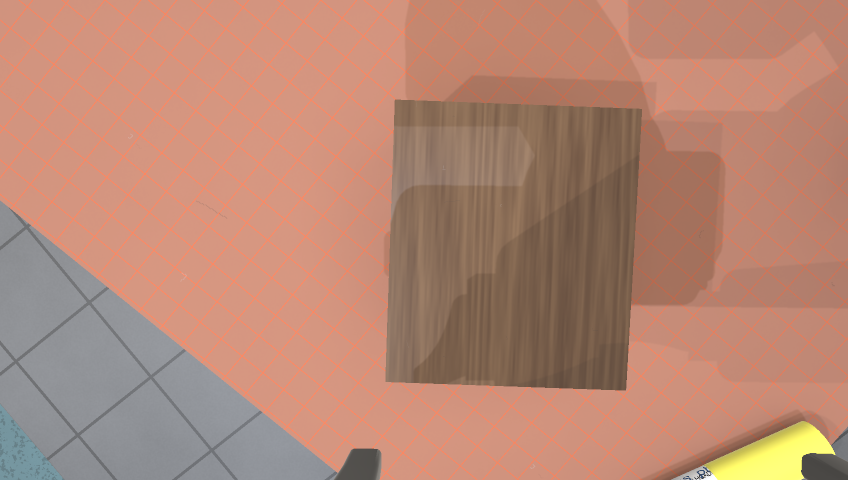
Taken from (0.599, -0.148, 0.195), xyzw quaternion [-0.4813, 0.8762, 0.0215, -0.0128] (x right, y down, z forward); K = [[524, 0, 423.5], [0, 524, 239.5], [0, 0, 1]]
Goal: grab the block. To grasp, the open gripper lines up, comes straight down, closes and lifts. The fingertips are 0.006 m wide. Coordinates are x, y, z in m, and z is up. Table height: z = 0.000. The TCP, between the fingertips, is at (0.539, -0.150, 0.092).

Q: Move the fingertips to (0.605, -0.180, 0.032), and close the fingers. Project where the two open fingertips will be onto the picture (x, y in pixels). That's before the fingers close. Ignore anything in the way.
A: (363, 138) and (635, 141)

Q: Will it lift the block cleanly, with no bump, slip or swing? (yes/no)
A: yes
